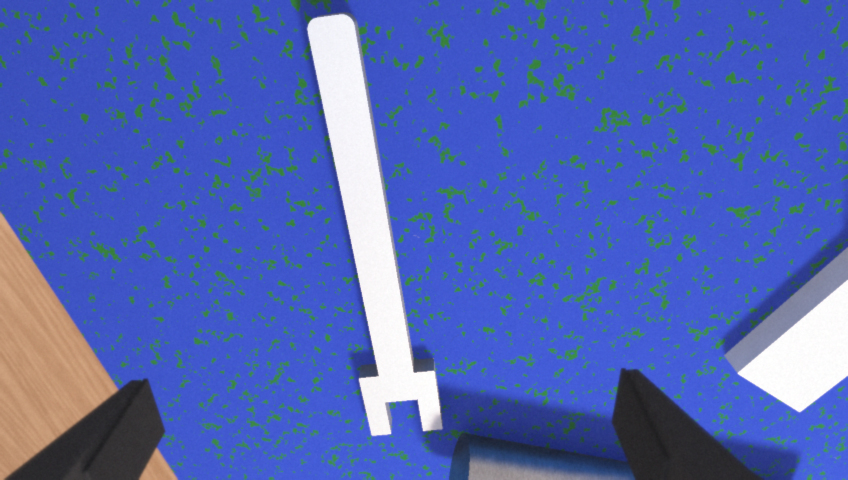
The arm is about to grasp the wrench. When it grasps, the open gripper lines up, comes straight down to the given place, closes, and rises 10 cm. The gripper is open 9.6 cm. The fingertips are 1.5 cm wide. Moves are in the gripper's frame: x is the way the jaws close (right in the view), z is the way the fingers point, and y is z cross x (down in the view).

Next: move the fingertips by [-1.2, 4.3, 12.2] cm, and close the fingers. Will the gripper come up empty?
No.

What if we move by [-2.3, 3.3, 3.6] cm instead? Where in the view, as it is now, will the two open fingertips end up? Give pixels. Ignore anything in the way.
[161, 404] and [484, 397]

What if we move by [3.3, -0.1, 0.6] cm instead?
[317, 380] and [760, 371]

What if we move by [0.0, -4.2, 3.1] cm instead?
[171, 167] and [596, 156]

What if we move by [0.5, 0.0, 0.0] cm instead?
[181, 404] and [640, 394]

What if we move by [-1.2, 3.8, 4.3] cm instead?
[208, 398] and [515, 392]
